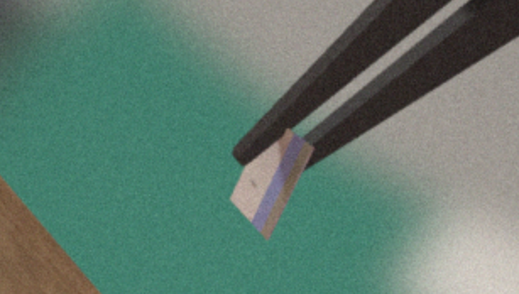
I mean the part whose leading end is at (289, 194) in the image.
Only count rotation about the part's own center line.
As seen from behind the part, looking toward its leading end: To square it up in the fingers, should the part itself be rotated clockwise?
No
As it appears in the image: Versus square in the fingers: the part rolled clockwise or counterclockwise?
Counterclockwise
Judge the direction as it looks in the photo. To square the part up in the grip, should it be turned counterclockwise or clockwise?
Clockwise
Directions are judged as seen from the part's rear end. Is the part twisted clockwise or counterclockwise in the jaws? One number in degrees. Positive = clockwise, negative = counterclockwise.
30
